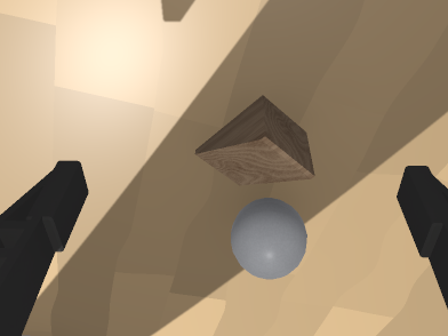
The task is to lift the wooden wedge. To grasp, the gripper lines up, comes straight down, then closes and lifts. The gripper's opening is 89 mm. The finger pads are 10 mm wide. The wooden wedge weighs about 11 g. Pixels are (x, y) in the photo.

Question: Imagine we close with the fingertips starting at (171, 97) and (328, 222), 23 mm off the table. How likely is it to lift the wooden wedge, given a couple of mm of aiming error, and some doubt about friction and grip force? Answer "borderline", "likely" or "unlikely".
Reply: borderline
